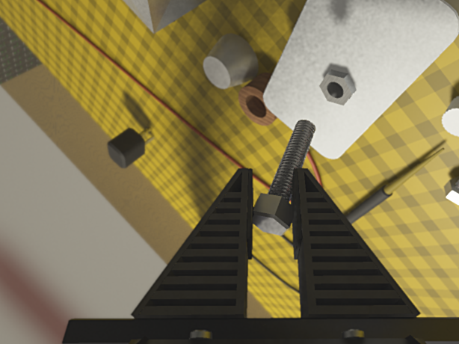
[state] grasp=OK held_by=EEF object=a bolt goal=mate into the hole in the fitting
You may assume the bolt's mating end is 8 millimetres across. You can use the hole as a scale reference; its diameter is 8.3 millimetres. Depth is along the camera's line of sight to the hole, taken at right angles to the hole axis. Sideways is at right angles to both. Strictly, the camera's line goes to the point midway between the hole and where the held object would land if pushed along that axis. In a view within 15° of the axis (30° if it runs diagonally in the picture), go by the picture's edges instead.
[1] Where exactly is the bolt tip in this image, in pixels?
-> (306, 126)
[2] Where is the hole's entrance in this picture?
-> (335, 90)
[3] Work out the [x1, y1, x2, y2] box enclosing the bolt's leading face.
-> [296, 119, 315, 133]
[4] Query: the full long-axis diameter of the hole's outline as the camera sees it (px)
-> 19 px
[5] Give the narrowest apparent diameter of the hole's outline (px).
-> 14 px
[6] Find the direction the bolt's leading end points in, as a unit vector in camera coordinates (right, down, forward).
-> [0.34, -0.75, 0.57]
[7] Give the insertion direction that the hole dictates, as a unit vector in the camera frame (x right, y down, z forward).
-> [0.60, -0.58, 0.55]
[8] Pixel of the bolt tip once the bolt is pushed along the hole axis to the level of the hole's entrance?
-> (345, 85)
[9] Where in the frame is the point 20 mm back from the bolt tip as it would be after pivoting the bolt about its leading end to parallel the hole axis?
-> (275, 157)
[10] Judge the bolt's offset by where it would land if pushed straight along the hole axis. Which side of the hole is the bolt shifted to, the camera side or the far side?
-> The camera side, 6 mm.
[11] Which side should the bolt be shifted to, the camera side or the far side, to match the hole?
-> The far side, 6 mm.
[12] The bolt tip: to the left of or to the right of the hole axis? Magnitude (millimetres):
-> right, 2 mm
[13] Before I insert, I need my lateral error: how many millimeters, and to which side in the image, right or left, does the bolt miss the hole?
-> 2 mm, right
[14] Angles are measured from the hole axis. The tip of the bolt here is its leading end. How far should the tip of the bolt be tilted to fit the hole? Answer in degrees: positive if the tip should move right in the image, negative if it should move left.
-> +17°
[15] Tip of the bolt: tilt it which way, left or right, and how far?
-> 17° to the right
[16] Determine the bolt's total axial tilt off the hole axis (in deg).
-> 18°
